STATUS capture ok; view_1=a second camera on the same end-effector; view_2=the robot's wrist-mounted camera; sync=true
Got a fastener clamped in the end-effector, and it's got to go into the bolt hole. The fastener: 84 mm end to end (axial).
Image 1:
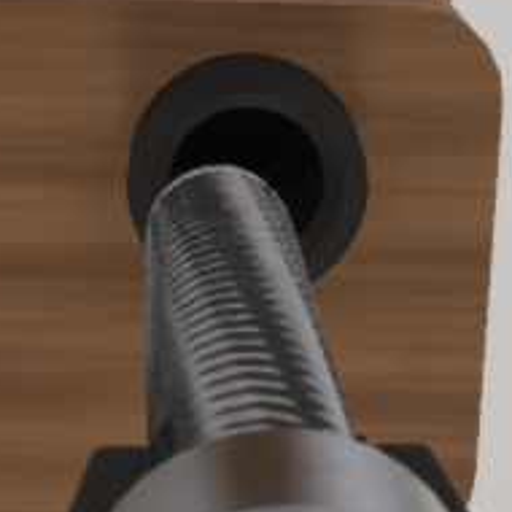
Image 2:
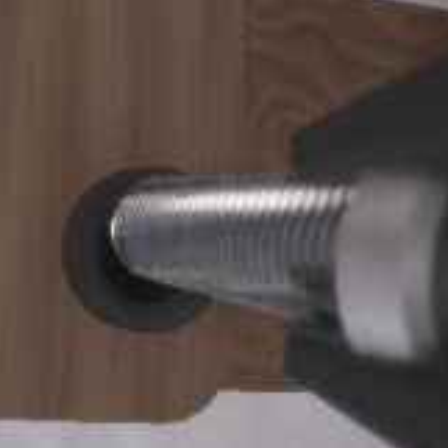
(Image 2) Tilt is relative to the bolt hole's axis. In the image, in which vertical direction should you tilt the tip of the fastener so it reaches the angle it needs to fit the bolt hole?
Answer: Down
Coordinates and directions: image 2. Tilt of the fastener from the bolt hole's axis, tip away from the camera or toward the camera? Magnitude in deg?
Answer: 0°
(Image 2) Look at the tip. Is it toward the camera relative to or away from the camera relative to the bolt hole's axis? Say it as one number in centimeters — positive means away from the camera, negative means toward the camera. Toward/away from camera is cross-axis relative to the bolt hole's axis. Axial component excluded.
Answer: -0.29
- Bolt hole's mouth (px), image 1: (247, 187)
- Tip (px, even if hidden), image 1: (217, 232)
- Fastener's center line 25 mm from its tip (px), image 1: (231, 320)
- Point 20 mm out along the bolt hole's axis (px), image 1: (254, 246)
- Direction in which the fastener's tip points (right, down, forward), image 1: [-0.05, -0.23, 0.97]
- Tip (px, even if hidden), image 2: (156, 228)
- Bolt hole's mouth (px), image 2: (155, 250)
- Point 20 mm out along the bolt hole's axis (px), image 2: (205, 253)
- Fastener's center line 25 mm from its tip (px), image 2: (225, 236)
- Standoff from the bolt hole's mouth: 0.74 cm
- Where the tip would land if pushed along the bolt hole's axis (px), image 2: (140, 228)
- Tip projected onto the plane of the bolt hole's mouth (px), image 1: (217, 211)
